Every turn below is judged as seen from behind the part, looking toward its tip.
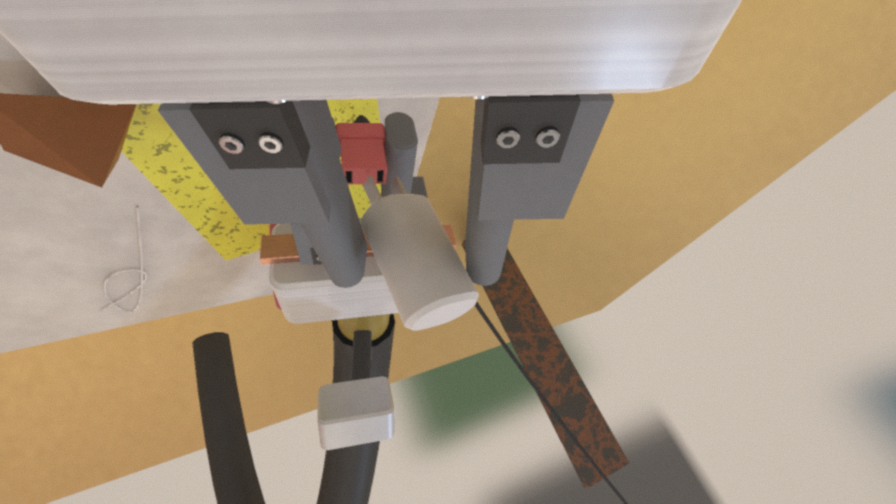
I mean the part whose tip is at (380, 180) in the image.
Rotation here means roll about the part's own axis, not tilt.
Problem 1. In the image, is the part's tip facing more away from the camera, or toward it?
Away

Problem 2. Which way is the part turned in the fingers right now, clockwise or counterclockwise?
Clockwise
